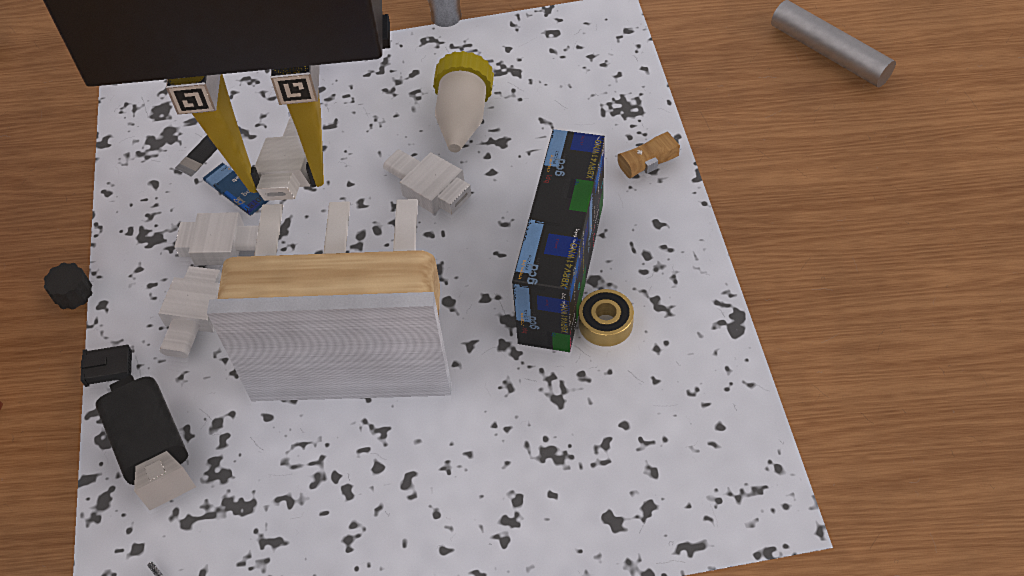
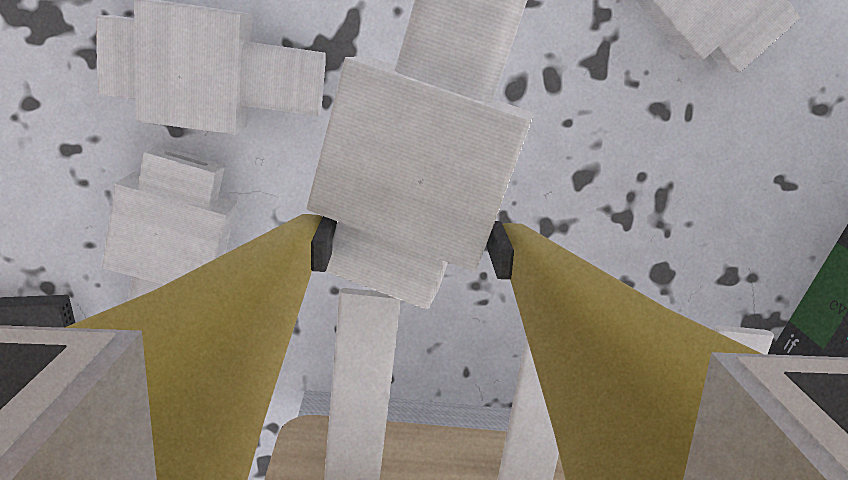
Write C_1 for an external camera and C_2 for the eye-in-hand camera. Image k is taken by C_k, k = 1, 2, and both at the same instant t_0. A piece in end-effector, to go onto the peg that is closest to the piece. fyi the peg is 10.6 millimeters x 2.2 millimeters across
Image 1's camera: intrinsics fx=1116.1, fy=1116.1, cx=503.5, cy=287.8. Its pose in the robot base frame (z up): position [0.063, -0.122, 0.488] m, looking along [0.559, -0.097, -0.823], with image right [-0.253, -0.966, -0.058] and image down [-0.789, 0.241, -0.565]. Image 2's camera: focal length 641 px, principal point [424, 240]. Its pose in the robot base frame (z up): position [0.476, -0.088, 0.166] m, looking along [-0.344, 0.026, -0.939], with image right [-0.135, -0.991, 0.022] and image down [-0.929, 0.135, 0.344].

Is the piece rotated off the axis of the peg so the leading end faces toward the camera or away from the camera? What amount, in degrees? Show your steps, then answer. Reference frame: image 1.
Leading end at [275, 194]
30 mm back along its center line: [292, 148]
If it were straight, that would be at [282, 148]
The difference has a component of 2.4 px toward the camera
At about 1.3 px/mm, that's 2.4 / 1.3 = 1.8 mm
Its rear end leans asin(1.8 / 30) = 3° that way, so its leading end points away from the camera
So: Away, 3°
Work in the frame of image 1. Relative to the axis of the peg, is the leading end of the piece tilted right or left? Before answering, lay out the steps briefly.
Leading end at [275, 194]
30 mm back along its center line: [292, 148]
If it were straight, that would be at [282, 148]
The difference has a component of 10.2 px right
At about 2.02 px/mm, that's 10.2 / 2.02 = 5.0 mm
Its rear end leans asin(5.0 / 30) = 10° that way, so its leading end points left
So: Left
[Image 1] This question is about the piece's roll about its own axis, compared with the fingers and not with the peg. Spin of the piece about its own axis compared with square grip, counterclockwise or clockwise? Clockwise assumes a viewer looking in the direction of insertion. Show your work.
Across its leading end, its midline runs from [259, 195] to [291, 193]
Square in the fingers, that would run from [258, 192] to [292, 196]
So it's rolled about 13° clockwise
So: Clockwise
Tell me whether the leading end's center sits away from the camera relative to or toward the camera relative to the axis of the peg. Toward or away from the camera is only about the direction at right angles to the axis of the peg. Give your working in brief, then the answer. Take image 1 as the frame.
Image 1: leading end at [275, 194], peg at [272, 205]
Image 2: leading end at [382, 280], peg at [370, 293]
Let g be the gap along the axis, d the offset away from image 1's camera, and s the offset to the right in image 1
s ≈ 0.6 mm
In image 1 it looks 5.8 mm out along the axis: 0.79 g - 0.61 d = 5.8
In image 2 it looks 2.2 mm out along the axis: 0.91 g + 0.4 d + 0.13 s = 2.2
Solving: g = 4.1 mm, d = -4.1 mm
So: Toward
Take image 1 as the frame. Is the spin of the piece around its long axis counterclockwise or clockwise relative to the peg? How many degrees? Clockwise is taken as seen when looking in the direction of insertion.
Clockwise, 14°
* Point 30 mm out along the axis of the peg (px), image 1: [279, 159]
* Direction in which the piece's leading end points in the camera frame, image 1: [-0.18, 0.82, -0.54]
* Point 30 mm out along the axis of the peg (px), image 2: [388, 118]
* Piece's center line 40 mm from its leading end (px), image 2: [459, 36]
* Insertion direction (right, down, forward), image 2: [-0.12, 0.93, 0.34]
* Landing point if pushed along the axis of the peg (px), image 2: [380, 303]
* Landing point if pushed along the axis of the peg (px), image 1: [274, 200]
